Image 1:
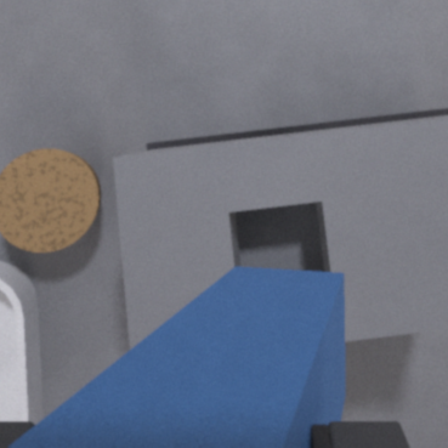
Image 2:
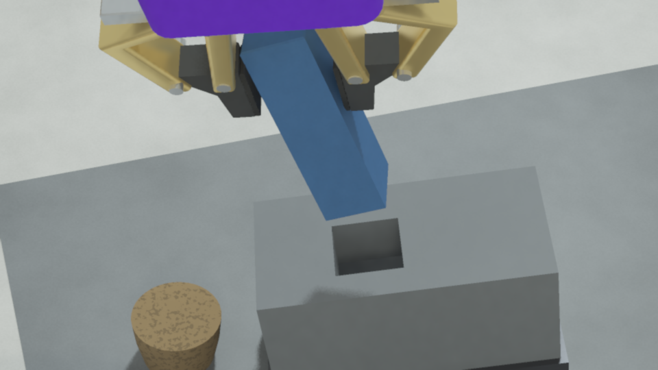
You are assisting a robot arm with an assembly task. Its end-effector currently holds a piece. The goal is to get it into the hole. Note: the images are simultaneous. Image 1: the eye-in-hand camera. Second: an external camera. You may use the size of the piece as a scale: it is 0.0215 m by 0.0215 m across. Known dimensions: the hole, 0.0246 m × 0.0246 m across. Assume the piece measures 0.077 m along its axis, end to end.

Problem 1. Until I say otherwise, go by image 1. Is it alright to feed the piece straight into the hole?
No. Tilt the piece's rear end 13.5° right, pivoting on its leading end. Twist it 6.6° counterclockwise, as seen from its rear end. Move the piece 5.4 mm up in the image. Then slide it straight in.
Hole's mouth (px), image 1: (280, 254)
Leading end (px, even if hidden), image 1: (289, 326)
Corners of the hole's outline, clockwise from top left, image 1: (228, 212), (322, 201), (333, 297), (239, 309)
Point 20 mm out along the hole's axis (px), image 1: (283, 277)
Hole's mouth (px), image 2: (367, 246)
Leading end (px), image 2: (358, 193)
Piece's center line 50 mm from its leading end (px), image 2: (305, 86)
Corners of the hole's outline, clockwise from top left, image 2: (331, 226), (397, 217), (404, 267), (335, 276)
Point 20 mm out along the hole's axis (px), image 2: (361, 208)
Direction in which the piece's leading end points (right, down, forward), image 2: [0.35, 0.69, 0.63]
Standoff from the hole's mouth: 33.1 mm
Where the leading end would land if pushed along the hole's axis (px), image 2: (368, 257)
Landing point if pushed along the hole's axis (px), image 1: (283, 276)

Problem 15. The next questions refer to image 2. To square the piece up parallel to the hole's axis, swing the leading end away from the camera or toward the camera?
Away

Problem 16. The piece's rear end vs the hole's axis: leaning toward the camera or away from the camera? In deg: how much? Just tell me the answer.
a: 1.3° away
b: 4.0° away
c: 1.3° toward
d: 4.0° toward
b
